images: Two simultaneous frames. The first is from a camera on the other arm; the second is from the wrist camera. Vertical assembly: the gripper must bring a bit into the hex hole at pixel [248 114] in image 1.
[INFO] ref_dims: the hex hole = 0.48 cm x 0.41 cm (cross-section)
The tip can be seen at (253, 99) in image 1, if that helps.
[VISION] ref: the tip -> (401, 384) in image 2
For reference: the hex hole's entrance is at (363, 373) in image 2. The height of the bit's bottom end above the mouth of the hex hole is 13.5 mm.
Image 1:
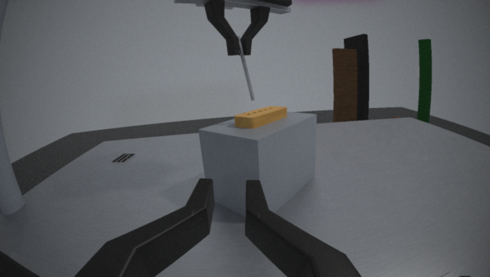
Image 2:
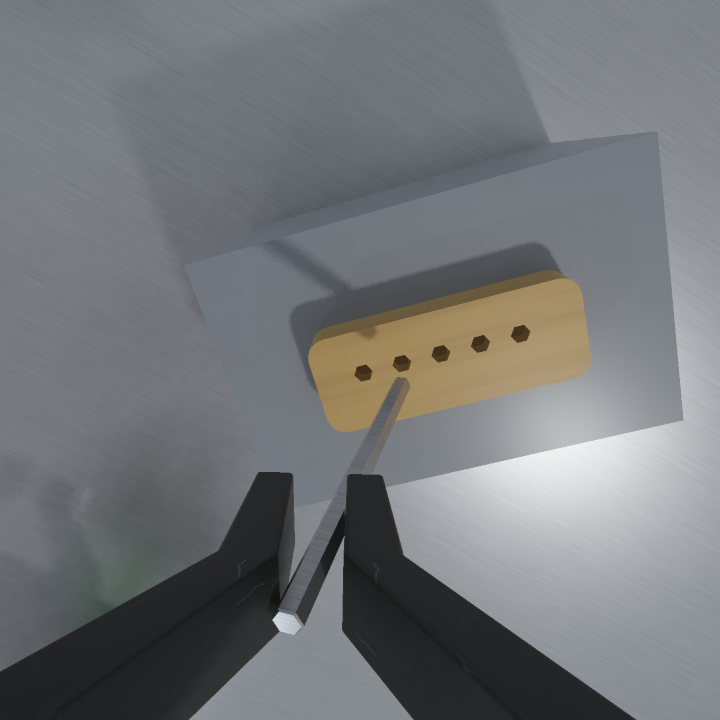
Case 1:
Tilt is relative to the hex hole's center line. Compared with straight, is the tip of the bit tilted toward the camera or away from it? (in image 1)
The tip is tilted 11.2° away from the camera.

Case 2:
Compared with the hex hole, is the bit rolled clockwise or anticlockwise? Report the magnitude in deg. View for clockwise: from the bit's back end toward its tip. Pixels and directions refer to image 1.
clockwise, 17.0°

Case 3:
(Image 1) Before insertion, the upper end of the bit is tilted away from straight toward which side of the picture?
Left

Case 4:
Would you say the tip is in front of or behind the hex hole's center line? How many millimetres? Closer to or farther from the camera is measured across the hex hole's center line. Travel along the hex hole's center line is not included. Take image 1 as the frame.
behind, 7.1 mm
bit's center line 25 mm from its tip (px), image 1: (247, 76)
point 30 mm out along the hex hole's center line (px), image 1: (246, 84)
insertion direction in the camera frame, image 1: [0.07, 0.96, 0.28]
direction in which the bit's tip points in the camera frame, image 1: [0.24, 0.86, 0.45]
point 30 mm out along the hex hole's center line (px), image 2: (360, 427)
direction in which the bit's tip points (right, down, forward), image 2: [0.27, -0.39, 0.88]
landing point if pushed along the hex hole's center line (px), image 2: (399, 363)
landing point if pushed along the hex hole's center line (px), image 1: (253, 112)

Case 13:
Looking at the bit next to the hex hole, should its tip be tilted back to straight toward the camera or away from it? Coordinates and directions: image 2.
Its tip should be tilted back away from the camera.

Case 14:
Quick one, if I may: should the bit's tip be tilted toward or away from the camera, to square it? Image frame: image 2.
Away
